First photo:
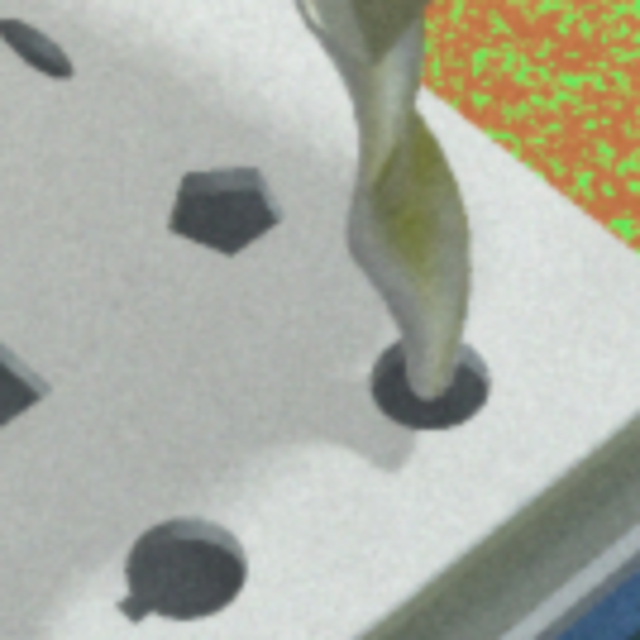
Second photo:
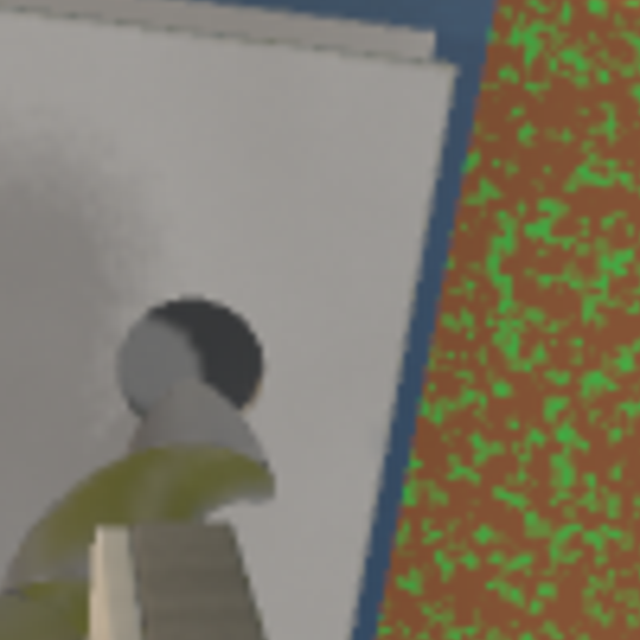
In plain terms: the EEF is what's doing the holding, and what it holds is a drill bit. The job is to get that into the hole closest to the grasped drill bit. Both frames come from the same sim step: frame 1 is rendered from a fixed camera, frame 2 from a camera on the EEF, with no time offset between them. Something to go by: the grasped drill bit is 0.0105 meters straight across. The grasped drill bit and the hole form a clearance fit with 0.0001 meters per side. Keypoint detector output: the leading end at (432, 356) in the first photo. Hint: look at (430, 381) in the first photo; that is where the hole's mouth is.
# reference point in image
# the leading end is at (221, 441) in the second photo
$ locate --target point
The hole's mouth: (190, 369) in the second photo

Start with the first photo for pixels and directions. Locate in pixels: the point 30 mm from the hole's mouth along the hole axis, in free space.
(431, 156)

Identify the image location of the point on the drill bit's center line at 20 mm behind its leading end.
(396, 182)

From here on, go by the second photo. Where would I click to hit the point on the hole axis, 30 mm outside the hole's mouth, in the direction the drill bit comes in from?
(173, 495)

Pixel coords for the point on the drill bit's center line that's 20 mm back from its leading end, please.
(149, 526)

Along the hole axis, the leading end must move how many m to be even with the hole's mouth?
0.008 m

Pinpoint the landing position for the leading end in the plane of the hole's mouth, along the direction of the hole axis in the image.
(223, 409)

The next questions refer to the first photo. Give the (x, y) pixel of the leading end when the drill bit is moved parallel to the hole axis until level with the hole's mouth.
(431, 417)

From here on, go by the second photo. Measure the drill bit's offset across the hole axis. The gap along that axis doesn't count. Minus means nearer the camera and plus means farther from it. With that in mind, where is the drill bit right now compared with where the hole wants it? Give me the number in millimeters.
+3 mm

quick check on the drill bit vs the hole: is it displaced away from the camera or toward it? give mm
away from the camera, 3 mm

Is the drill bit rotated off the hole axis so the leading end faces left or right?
Right

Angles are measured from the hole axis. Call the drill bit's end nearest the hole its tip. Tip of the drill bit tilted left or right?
Right

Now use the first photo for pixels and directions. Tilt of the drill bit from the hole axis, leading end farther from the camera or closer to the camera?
Closer

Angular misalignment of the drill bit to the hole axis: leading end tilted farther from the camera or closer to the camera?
Closer
